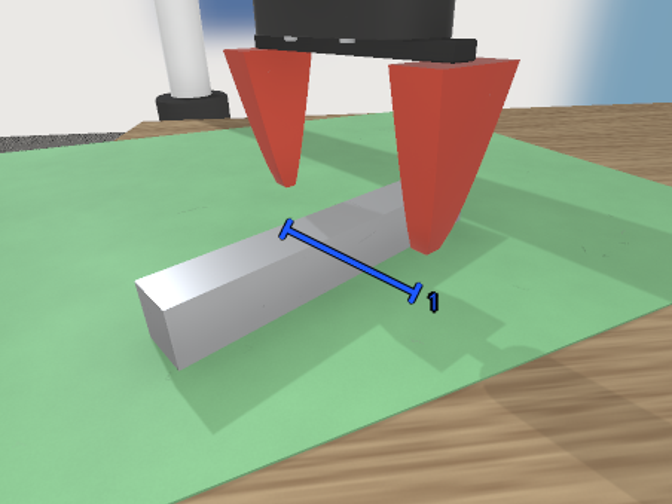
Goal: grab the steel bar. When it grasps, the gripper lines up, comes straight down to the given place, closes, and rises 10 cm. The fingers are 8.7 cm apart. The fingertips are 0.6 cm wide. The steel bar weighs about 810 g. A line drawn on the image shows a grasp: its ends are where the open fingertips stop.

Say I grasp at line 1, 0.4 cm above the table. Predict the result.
It's held firmly, and lifts cleanly.
